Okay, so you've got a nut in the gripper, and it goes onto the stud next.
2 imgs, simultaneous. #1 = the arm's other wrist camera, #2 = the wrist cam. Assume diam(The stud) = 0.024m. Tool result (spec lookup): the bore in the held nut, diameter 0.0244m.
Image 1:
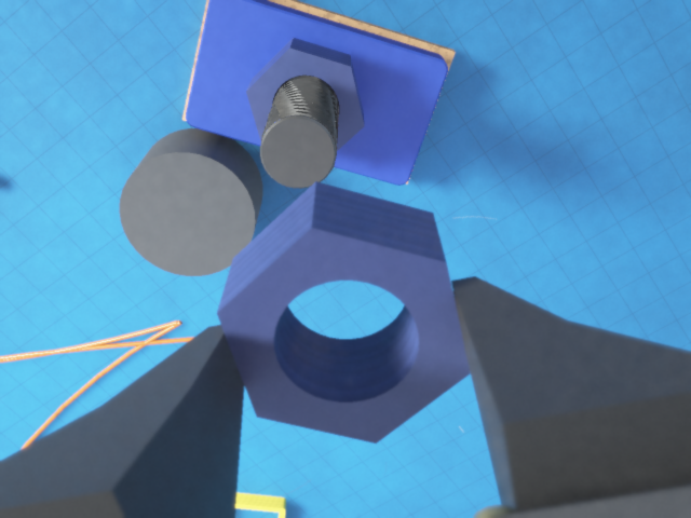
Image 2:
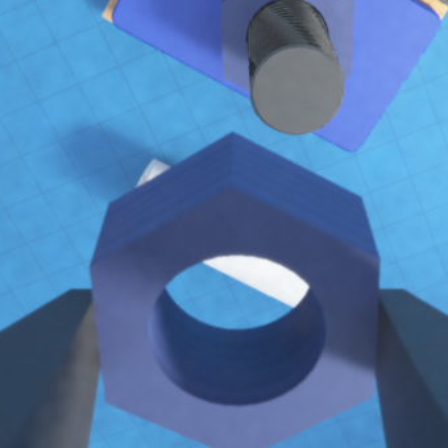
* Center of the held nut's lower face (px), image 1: (346, 285)
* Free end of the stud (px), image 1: (298, 153)
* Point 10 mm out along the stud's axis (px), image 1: (296, 164)
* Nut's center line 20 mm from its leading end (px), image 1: (346, 342)
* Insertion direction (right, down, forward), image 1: [0.00, -0.45, 0.89]
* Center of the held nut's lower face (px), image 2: (237, 263)
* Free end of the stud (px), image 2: (297, 91)
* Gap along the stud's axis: 87.8 mm
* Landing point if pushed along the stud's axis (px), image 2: (237, 91)
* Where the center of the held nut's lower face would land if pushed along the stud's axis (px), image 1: (345, 143)

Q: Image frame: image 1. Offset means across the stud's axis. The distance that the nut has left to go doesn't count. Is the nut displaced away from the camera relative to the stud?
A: No

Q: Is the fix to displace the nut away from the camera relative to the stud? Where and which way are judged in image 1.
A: Yes

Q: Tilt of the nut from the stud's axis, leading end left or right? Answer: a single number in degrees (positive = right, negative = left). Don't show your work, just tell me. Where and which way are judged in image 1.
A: 0

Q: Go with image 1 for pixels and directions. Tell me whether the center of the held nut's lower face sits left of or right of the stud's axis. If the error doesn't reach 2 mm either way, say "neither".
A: Right

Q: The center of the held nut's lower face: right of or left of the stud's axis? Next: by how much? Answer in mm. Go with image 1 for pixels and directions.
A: Right, 14.0 mm

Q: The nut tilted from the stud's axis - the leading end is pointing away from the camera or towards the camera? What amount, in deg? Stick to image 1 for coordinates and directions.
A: 0°

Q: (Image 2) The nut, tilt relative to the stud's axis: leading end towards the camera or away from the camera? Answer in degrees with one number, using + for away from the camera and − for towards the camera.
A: 0
